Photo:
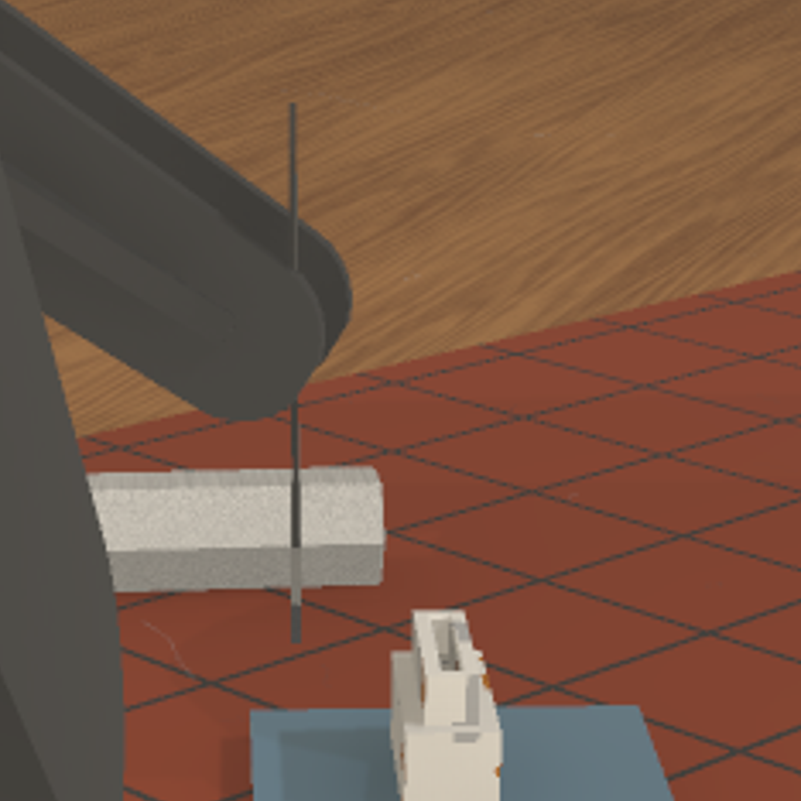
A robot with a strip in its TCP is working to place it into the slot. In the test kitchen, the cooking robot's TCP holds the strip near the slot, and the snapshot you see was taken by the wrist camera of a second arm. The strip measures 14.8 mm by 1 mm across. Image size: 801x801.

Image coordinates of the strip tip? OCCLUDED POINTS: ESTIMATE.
(296, 608)

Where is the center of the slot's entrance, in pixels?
(445, 641)

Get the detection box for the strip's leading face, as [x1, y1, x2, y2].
[291, 574, 301, 642]

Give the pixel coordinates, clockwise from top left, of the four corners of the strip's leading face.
(292, 574), (301, 574), (301, 642), (291, 642)

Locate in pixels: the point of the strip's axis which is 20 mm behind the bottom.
(295, 415)

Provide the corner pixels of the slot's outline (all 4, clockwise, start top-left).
(430, 615), (448, 615), (460, 669), (441, 669)

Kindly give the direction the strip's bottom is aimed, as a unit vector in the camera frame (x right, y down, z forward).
[-0.02, 0.82, 0.57]

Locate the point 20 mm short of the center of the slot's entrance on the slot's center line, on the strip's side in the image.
(448, 438)

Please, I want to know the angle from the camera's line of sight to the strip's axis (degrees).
64

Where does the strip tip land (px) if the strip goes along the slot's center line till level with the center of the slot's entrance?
(296, 624)

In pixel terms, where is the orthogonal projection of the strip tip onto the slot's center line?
(445, 625)

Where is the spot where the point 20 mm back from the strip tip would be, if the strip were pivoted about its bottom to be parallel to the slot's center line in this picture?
(294, 405)

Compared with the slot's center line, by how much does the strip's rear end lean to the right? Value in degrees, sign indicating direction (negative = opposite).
0

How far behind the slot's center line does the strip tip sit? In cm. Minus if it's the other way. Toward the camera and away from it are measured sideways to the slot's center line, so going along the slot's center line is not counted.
0.49

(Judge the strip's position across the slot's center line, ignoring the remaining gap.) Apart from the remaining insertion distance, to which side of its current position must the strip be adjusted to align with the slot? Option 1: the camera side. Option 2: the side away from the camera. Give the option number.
1

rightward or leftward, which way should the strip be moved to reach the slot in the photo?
rightward

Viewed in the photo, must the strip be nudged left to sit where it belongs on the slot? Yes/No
No

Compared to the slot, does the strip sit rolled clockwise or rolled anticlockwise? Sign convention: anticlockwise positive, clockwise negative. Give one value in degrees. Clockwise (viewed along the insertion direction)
-2

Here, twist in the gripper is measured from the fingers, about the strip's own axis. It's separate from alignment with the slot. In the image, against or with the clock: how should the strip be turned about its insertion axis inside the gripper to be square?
with the clock

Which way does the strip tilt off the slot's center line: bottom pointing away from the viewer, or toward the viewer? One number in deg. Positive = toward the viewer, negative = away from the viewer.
-8

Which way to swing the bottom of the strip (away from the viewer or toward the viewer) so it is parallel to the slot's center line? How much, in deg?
8° toward

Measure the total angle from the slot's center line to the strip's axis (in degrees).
8
